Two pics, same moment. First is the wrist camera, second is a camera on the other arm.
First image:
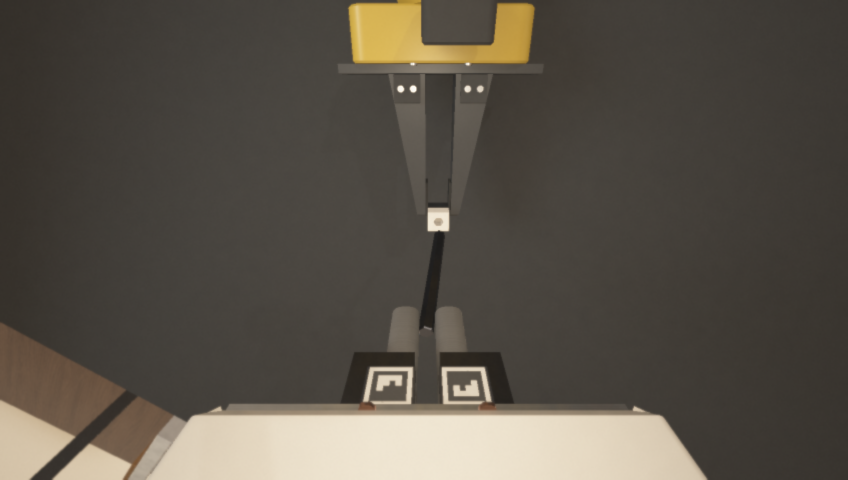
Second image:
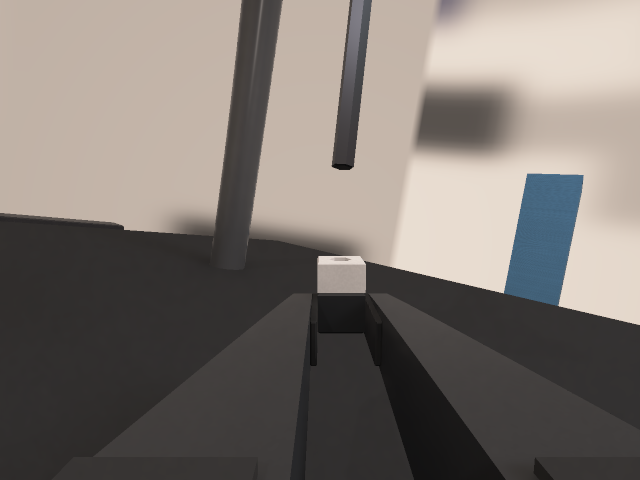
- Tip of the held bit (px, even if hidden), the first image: (439, 234)
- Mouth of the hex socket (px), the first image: (438, 222)
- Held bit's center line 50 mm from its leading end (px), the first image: (432, 284)
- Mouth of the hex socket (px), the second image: (340, 259)
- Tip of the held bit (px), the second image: (342, 167)
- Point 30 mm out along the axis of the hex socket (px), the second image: (341, 170)
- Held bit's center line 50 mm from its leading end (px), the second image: (359, 14)
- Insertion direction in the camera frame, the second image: [0.00, 0.99, 0.12]
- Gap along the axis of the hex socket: 3.05 cm
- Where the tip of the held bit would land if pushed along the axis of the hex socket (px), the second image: (341, 261)
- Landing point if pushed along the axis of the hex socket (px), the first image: (438, 216)

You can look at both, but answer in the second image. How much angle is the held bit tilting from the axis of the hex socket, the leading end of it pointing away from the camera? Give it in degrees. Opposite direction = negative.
-8

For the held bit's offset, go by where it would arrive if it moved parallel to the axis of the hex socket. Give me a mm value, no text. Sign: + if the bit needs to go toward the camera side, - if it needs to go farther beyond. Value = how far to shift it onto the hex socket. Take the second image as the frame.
-4.2

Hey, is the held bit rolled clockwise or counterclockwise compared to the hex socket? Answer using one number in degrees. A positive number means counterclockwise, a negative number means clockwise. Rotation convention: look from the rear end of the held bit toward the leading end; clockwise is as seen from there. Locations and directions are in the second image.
-18

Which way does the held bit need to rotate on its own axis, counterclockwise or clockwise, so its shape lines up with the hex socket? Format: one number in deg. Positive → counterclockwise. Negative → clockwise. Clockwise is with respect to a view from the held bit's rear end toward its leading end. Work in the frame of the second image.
+18
